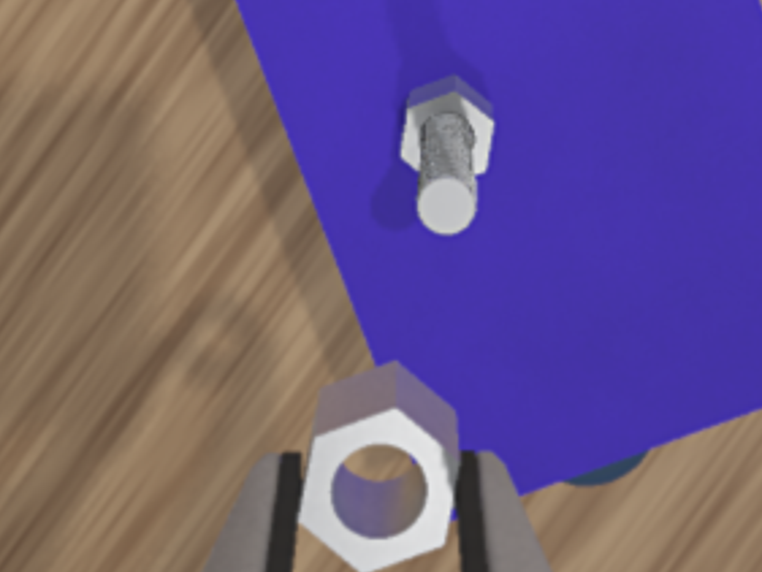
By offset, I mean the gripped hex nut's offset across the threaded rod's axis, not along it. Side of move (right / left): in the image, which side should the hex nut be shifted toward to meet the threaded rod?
Right
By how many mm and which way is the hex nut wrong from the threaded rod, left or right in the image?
6.0 mm left
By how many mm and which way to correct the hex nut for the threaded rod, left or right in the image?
6.0 mm right
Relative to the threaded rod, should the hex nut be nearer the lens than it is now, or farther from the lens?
Farther
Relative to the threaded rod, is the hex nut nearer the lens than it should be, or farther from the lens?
Nearer
